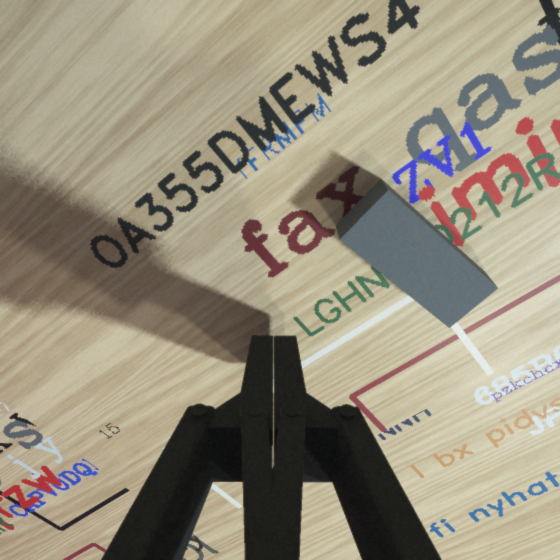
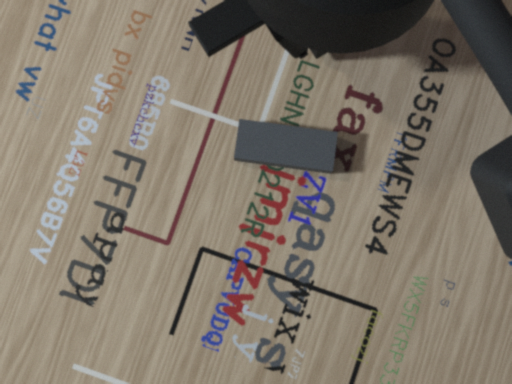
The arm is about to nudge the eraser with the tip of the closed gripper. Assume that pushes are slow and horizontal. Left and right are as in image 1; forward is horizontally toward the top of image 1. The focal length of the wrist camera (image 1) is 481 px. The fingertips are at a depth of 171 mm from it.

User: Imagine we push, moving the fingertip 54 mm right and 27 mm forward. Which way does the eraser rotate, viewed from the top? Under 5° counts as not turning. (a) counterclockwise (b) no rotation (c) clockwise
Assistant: a
